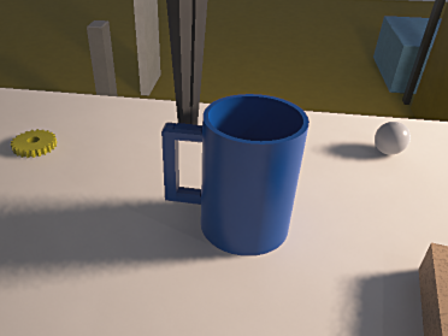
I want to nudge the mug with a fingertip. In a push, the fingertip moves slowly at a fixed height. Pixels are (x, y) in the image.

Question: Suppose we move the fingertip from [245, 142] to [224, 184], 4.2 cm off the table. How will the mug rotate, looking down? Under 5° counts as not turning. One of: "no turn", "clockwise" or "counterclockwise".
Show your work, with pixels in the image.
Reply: In the image, it goes mostly down.
The center of mass is at [239, 181].
The push's line passes left of the center of mass.
Pushing down, left of the center of mass, turns it counterclockwise.
Answer: counterclockwise
